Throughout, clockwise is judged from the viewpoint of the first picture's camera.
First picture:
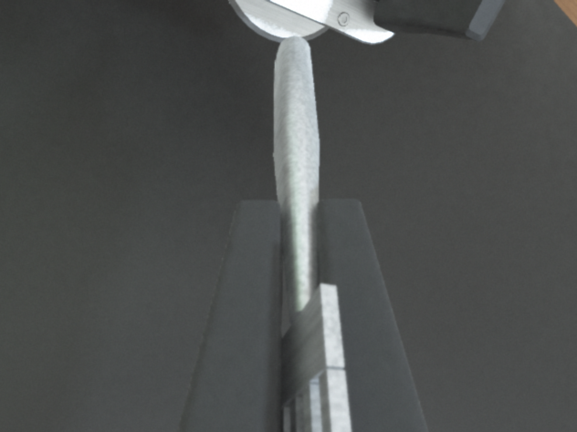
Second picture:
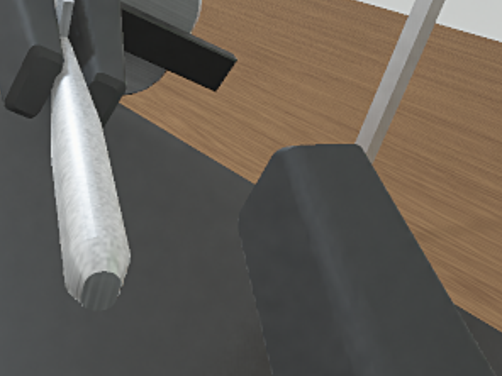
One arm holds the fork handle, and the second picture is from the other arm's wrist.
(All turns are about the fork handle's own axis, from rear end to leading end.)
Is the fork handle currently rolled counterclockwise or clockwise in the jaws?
Clockwise
